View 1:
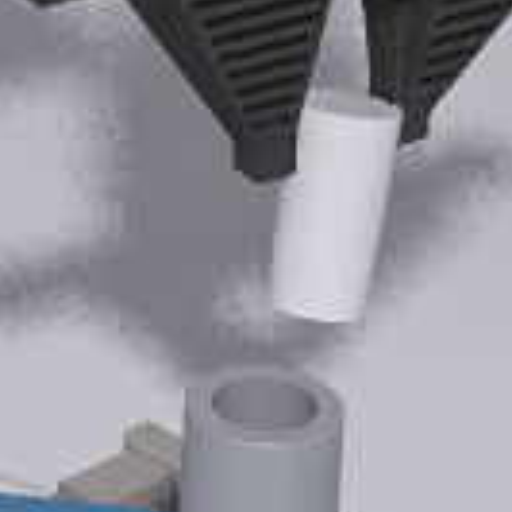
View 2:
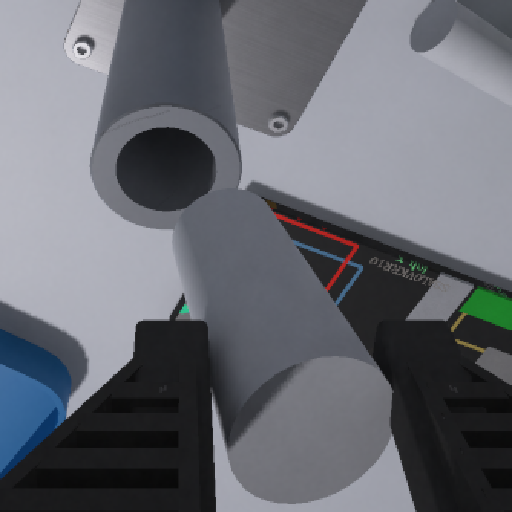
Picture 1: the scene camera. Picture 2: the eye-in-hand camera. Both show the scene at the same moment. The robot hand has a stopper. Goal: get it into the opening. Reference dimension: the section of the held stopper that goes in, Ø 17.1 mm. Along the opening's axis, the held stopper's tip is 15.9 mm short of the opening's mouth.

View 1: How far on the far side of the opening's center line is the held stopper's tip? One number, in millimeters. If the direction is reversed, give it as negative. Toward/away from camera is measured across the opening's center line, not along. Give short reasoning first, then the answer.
View 1: tip at x=315, y=306, opening at x=264, y=403
View 2: tip at x=224, y=236, opening at x=166, y=170
Let g be the gap along the axis, d the offset away from view 1's camera, and s the offset to the right in view 1
s ≈ 7.4 mm
In view 1 it looks 16.4 mm out along the axis: 0.86 g + 0.51 d = 16.4
In view 2 it looks 9.3 mm out along the axis: 0.59 g - 0.66 d + 0.47 s = 9.3
Solving: g = 15.9 mm, d = 5.4 mm
Answer: 5.4
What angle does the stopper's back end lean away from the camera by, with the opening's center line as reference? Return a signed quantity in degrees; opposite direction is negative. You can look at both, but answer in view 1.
13
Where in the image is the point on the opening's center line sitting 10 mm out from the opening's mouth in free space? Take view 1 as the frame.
x=267, y=350
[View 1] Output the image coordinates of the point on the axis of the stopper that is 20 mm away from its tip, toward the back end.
x=333, y=188
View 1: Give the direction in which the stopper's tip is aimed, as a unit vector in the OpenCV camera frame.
[-0.11, 0.98, 0.19]
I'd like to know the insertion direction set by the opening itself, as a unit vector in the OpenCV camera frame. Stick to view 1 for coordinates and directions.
[0.03, 0.92, 0.38]
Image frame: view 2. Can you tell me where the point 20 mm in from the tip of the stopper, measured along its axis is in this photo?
x=268, y=331
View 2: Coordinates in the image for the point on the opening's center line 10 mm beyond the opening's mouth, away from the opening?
x=164, y=208
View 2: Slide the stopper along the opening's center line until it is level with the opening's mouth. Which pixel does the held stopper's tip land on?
x=219, y=171
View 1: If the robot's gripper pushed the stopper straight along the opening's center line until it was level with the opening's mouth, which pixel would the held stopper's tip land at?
x=310, y=391
